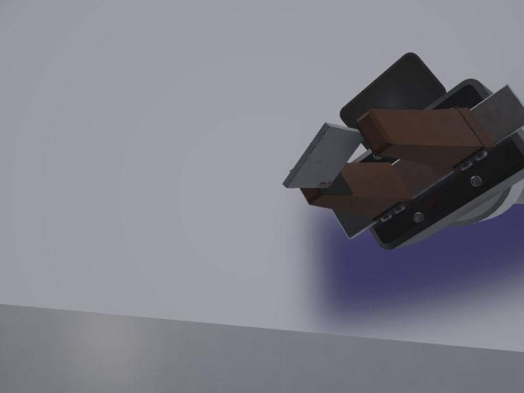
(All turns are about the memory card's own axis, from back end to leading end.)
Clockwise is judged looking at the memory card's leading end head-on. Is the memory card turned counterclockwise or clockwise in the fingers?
counterclockwise
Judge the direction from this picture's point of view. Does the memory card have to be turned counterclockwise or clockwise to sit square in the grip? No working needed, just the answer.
clockwise
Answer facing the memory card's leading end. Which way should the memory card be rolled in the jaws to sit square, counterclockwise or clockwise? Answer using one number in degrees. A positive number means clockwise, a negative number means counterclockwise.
18
